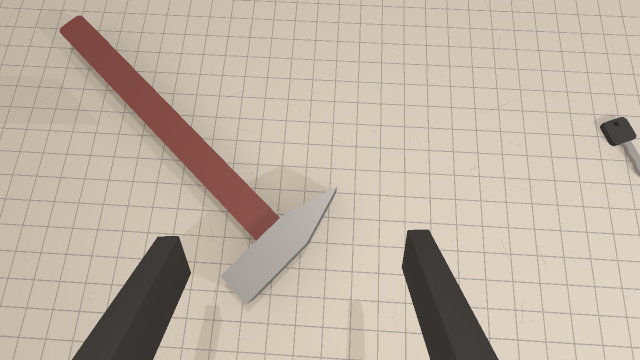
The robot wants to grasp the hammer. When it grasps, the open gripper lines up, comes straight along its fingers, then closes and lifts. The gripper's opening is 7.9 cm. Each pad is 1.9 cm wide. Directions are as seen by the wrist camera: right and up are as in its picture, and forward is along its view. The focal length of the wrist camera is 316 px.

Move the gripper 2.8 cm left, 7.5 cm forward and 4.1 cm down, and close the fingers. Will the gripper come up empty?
Yes

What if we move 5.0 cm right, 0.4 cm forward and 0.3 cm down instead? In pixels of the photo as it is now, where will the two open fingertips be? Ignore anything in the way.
(324, 262) and (536, 256)

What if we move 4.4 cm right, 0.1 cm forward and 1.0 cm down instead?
(306, 283) and (523, 278)

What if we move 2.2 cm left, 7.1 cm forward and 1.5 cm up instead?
(199, 200) and (333, 197)

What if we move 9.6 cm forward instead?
(246, 221) and (365, 218)
